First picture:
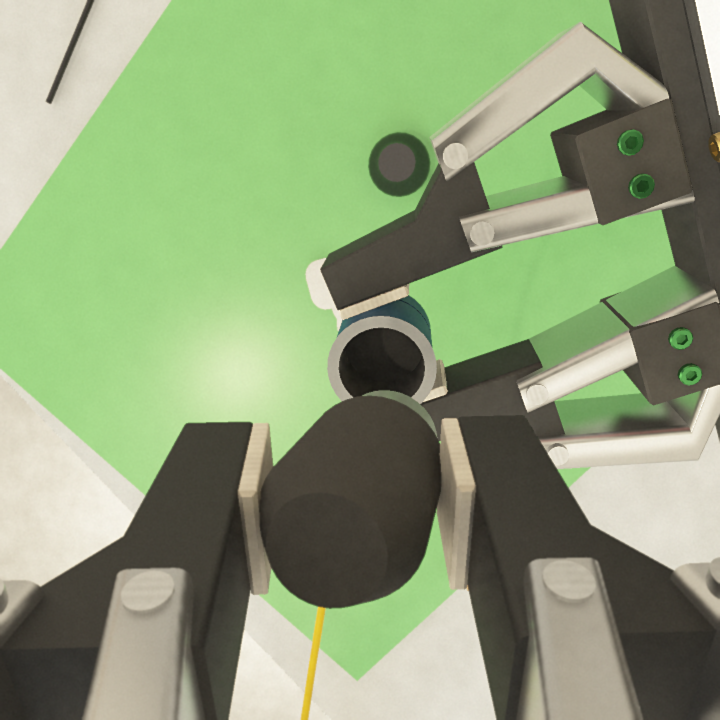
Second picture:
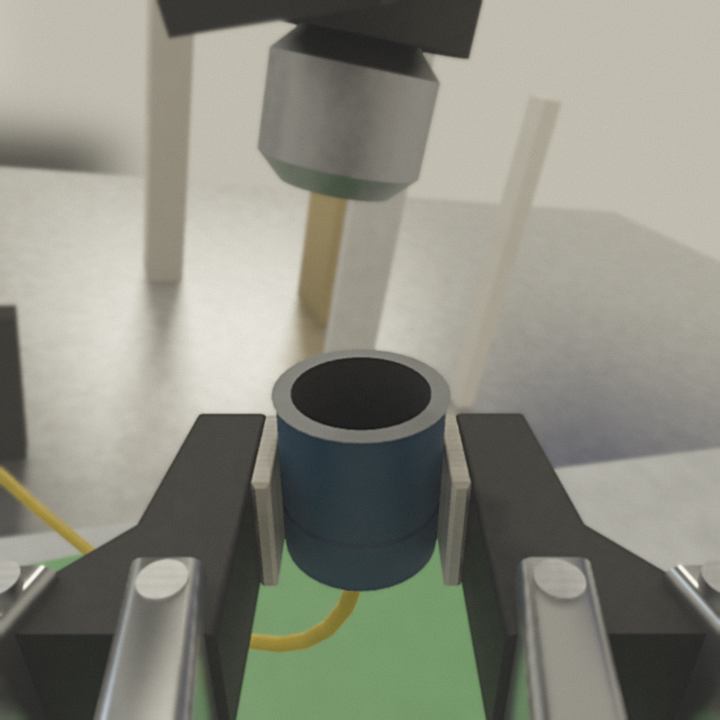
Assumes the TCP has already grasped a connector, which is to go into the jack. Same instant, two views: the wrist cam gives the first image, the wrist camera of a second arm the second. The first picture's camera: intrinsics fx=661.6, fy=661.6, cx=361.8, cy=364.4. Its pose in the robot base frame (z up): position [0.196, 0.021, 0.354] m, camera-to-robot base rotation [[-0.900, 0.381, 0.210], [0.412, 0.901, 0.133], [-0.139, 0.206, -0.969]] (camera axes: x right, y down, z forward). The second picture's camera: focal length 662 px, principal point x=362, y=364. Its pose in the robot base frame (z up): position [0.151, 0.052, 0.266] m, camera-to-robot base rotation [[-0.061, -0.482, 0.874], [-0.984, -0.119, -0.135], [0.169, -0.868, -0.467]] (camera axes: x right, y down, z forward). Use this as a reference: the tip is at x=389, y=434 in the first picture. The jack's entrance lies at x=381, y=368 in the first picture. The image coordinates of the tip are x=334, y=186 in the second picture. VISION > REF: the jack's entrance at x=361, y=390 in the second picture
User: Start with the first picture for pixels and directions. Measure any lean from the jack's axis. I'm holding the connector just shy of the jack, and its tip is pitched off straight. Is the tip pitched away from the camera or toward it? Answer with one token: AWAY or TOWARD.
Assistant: AWAY
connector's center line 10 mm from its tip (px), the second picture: x=352, y=82
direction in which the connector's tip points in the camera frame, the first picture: [0.21, -0.21, 0.96]
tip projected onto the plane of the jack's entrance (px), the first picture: x=392, y=378
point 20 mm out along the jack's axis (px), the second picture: x=361, y=231
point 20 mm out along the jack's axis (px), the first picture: x=376, y=410
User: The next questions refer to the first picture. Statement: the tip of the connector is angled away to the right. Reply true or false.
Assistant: true
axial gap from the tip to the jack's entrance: 25.1 mm
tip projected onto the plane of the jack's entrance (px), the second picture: x=338, y=396
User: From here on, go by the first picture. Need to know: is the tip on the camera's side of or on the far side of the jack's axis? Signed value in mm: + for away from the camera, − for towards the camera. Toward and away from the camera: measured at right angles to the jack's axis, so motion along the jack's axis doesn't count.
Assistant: 1.8
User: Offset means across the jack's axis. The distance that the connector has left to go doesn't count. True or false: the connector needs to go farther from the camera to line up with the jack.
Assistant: False
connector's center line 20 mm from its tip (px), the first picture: x=364, y=480
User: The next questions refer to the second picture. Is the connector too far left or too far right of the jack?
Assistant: left
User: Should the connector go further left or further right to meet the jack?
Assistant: right
